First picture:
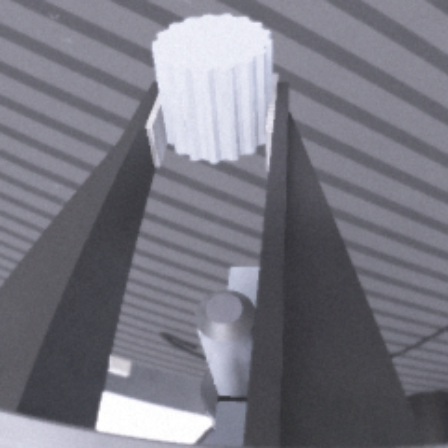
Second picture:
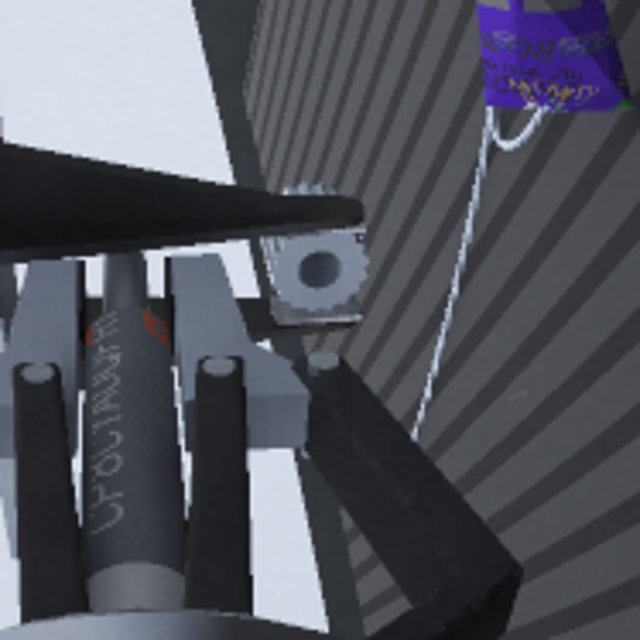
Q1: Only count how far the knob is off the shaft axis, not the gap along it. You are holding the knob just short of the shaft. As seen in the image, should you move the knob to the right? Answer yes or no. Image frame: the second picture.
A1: No
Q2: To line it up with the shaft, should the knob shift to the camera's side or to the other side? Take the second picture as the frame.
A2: the camera's side
